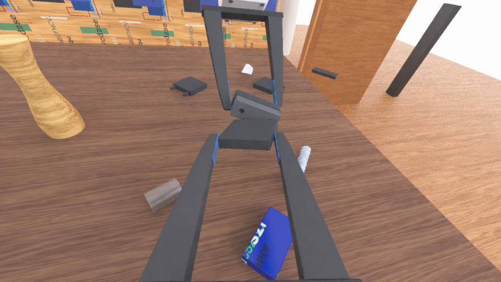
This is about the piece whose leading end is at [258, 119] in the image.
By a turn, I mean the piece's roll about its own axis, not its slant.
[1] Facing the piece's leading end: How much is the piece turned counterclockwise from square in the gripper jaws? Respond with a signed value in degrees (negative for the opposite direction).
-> -6
